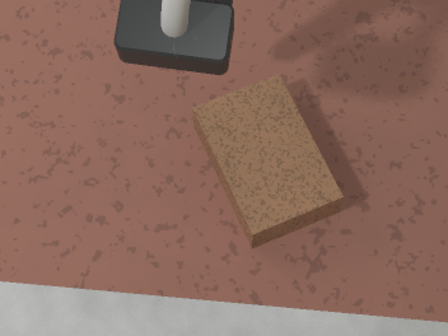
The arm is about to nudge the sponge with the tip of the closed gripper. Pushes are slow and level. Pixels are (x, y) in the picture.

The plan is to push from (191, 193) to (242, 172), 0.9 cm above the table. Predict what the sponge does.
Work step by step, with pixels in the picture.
In the picture, it goes mostly right.
The center of mass is at (265, 160).
The push's line passes through the center of mass.
Pushing right, through the center of mass, slides it with almost no turn.
Answer: It slides along with almost no turn.
